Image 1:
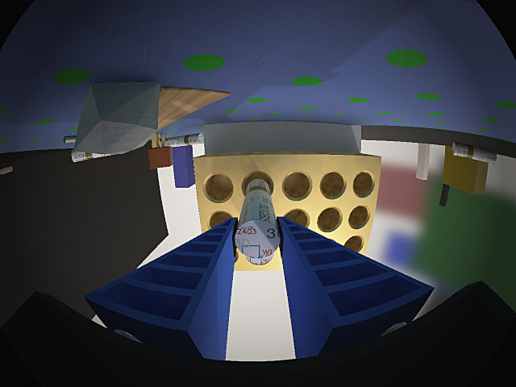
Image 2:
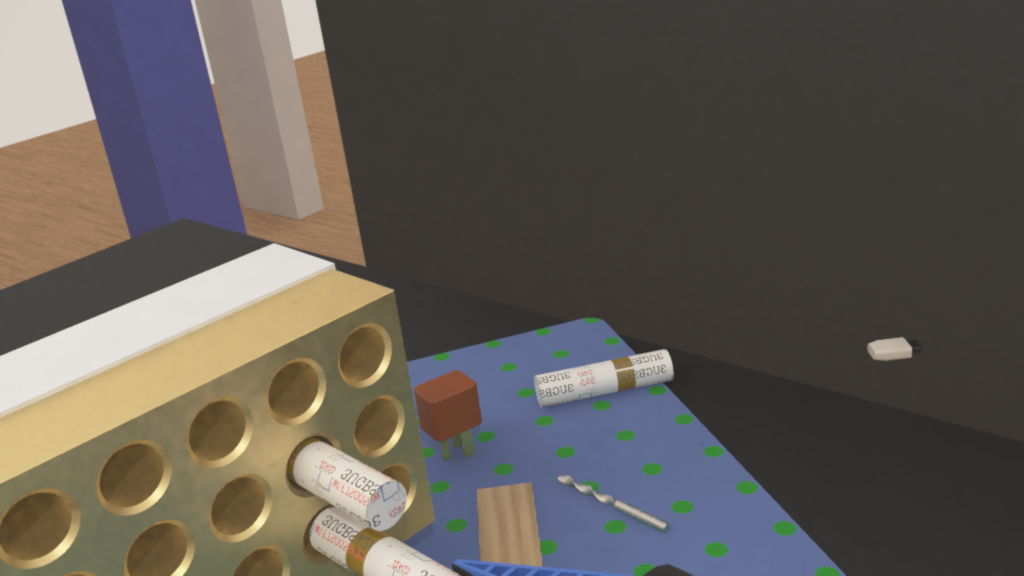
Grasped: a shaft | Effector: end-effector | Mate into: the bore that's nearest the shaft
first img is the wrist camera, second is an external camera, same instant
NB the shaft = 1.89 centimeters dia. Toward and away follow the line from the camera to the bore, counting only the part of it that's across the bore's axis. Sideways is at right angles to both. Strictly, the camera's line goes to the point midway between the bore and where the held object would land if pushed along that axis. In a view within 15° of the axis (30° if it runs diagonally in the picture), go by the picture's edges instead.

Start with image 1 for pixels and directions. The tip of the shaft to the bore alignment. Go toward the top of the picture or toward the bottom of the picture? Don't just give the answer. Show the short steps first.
Tip at (258, 190), bore at (257, 187)
Gap along the axis ≈ 0.3 mm
Pushed straight in, it lands at (258, 190)
Its miss has a component of 2.9 px toward the bottom of the picture
Scale that way ≈ 1.17 px/mm
Offset = 2.9 / 1.17 = 2.5 mm
Answer: up
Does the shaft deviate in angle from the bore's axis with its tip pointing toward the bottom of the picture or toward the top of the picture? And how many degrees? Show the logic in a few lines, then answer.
Tip at (258, 190)
50 mm back along its center line: (257, 213)
If it were straight, that would be at (259, 213)
The difference has a component of 0.1 px toward the bottom of the picture
At about 1.63 px/mm, that's 0.1 / 1.63 = 0.1 mm
Its tail end leans asin(0.1 / 50) = 0° that way
Answer: 0°
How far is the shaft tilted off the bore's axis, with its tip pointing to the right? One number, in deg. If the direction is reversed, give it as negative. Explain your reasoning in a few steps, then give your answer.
Tip at (258, 190)
50 mm back along its center line: (257, 213)
If it were straight, that would be at (259, 213)
The difference has a component of 1.6 px to the left
At about 1.77 px/mm, that's 1.6 / 1.77 = 0.9 mm
Its tail end leans asin(0.9 / 50) = 1° that way, so its tip points to the right
Answer: 1
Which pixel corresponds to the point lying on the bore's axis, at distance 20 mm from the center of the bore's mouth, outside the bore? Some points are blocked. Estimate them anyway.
(258, 193)
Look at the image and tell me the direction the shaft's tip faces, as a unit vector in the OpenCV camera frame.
[0.02, -0.25, 0.97]
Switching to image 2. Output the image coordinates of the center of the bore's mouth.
(330, 533)
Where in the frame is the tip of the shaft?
(329, 529)
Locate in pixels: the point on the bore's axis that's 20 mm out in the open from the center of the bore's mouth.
(360, 552)
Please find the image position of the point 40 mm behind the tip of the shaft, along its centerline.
(392, 566)
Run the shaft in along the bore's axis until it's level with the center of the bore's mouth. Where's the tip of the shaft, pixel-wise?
(328, 528)
